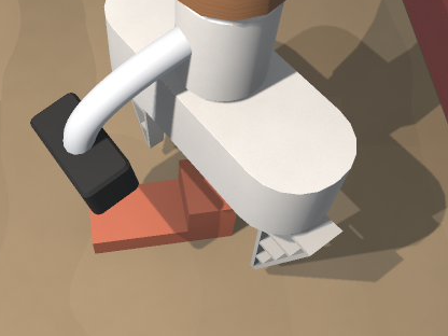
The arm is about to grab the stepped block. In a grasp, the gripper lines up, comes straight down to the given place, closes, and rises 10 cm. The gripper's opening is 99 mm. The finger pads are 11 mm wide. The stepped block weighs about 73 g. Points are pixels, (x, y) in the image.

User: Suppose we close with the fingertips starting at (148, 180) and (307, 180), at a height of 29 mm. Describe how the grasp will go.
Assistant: It's held firmly, and lifts cleanly.
